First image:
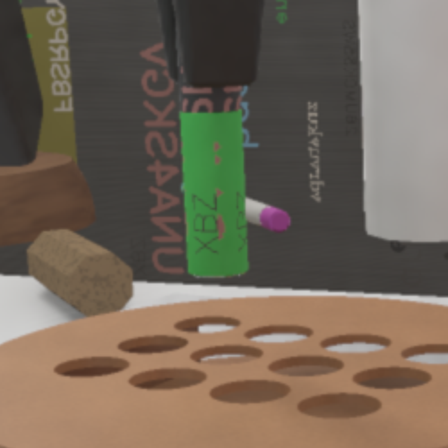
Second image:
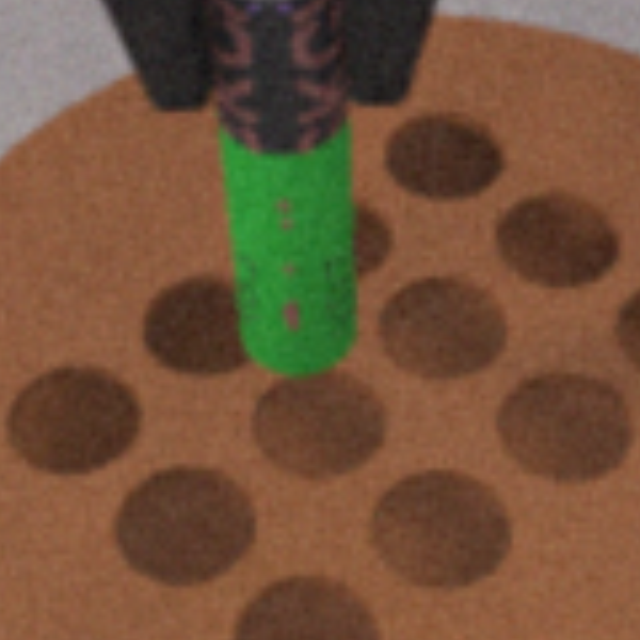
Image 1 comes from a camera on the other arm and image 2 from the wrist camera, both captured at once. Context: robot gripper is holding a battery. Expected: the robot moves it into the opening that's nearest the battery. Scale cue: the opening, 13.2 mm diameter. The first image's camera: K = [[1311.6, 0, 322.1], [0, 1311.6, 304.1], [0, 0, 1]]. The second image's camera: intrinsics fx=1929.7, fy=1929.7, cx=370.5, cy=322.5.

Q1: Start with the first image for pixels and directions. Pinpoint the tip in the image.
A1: [218, 272]
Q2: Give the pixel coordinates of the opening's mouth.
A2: [226, 354]
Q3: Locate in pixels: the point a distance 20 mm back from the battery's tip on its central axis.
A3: [213, 158]
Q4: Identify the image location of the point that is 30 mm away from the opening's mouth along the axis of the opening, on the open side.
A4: [218, 186]
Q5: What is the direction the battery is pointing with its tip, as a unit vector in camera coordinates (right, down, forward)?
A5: [0.03, 0.97, 0.23]
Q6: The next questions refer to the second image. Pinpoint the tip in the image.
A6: [299, 332]
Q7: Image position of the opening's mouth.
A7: [319, 422]
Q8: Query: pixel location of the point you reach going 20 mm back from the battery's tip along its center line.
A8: [288, 180]
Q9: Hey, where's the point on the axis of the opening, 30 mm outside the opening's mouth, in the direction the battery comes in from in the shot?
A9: [305, 214]
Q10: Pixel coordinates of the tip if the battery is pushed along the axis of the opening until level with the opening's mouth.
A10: [306, 427]
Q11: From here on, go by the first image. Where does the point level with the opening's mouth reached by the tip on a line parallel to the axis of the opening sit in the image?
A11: [222, 353]
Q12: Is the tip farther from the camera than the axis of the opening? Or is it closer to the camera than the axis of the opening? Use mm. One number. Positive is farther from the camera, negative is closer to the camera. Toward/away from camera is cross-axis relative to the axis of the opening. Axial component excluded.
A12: 1
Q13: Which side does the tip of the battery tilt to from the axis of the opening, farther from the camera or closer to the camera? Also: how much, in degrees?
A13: 0°
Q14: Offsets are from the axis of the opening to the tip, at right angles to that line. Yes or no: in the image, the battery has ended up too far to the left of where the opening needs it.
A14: Yes
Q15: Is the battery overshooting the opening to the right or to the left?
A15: left
